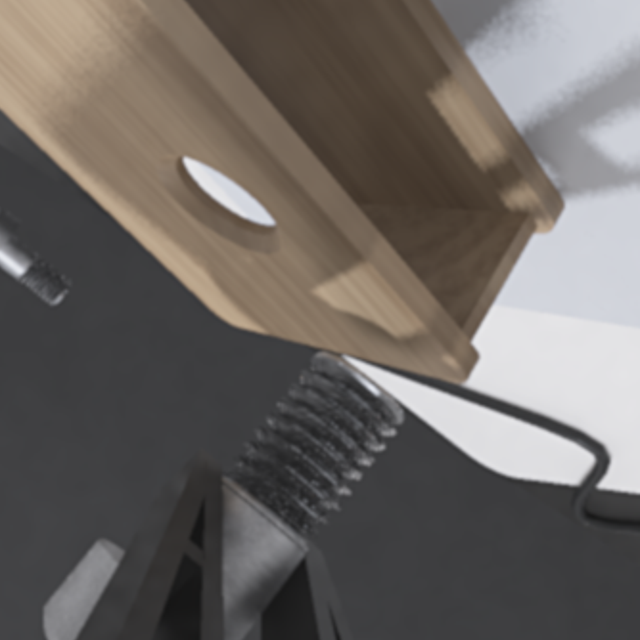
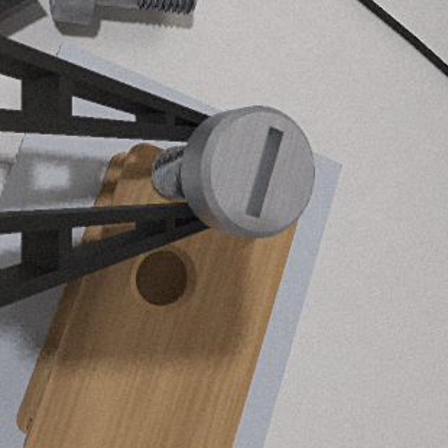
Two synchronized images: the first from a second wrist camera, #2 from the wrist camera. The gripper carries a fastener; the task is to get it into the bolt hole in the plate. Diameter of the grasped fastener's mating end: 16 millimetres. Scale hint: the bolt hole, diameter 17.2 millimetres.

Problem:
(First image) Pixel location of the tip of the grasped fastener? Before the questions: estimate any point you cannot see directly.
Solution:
[361, 384]
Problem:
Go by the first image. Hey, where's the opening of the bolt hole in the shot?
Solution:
[218, 206]
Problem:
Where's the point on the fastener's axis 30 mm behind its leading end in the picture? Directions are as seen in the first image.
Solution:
[230, 556]
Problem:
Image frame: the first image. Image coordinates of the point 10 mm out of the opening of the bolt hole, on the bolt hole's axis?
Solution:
[177, 262]
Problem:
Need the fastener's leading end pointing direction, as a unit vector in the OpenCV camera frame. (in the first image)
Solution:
[0.63, -0.74, 0.26]
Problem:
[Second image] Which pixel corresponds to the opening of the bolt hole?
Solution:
[164, 278]
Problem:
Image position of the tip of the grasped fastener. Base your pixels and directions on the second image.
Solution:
[175, 172]
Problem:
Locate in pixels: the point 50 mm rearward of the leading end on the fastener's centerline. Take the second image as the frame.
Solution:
[260, 172]
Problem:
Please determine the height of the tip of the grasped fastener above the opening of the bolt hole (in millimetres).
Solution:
7.0 mm
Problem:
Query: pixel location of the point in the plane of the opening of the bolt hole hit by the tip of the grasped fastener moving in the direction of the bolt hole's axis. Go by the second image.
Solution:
[168, 174]
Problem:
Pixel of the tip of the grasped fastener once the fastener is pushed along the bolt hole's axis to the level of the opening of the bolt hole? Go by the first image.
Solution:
[385, 345]
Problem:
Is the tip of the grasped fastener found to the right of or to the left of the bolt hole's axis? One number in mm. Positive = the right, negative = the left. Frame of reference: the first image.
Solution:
30.8
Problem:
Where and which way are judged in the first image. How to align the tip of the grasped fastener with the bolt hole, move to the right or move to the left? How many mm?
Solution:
left, 30.8 mm
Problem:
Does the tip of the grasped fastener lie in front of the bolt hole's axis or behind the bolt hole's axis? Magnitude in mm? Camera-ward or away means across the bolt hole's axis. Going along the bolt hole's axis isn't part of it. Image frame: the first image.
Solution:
behind, 10.2 mm
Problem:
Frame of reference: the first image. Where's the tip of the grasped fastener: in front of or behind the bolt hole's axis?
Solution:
behind
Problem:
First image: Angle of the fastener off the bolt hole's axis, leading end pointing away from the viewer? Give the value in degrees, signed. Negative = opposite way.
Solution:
-4
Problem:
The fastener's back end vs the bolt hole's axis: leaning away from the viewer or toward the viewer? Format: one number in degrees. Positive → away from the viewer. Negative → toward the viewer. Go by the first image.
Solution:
4
